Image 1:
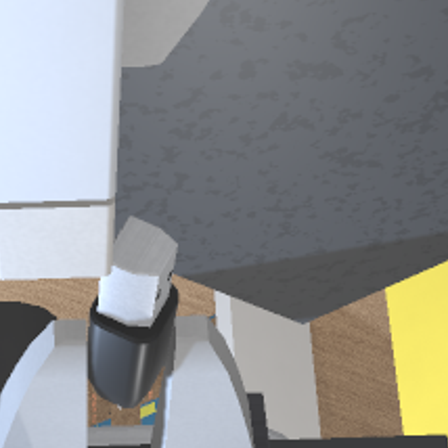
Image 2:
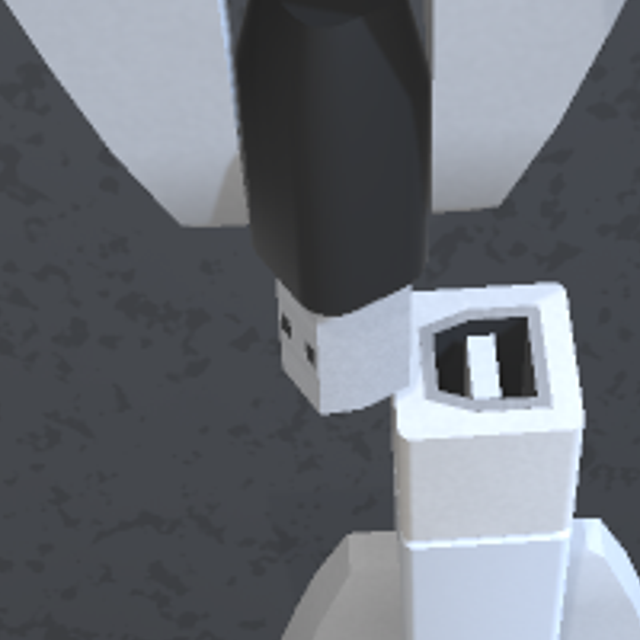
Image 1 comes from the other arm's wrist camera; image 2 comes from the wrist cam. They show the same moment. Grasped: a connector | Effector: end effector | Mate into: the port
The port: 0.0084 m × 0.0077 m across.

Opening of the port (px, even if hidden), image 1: (51, 228)
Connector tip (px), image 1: (142, 247)
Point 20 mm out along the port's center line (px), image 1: (54, 320)
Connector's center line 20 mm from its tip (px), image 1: (130, 333)
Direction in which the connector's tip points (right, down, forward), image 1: [0.02, -0.44, -0.90]
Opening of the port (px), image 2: (483, 359)
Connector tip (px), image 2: (342, 374)
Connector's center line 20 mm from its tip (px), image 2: (335, 164)
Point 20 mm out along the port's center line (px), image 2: (491, 157)
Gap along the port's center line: 2 mm
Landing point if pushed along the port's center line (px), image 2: (343, 388)
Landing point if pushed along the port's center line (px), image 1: (142, 239)

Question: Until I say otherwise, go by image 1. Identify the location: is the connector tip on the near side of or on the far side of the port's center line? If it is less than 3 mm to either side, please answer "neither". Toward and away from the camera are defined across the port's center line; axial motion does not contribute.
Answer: neither

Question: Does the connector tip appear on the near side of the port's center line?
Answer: Yes

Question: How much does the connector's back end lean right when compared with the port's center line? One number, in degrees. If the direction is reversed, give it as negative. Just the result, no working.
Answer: -2

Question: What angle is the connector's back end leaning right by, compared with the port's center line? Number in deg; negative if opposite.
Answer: -2

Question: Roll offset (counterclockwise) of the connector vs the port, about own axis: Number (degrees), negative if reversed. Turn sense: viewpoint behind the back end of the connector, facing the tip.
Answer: 29

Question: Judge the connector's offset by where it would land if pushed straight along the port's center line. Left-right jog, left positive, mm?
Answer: 11 mm

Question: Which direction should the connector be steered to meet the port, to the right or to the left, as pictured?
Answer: It should be steered to the left.

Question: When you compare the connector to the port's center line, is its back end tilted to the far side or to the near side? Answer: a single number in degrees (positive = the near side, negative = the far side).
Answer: -1
